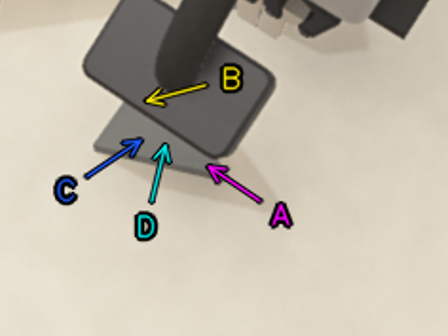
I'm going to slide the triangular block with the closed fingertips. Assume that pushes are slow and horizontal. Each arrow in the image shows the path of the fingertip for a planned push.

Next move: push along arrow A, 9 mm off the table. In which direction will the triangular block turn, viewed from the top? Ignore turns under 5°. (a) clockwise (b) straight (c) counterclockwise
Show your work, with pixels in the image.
The push goes from (260, 200) to (209, 167).
In the image, it goes mostly left.
The center of mass is at (157, 131).
The push's line passes through the center of mass.
Pushing left, through the center of mass, slides it with almost no turn.
Answer: b
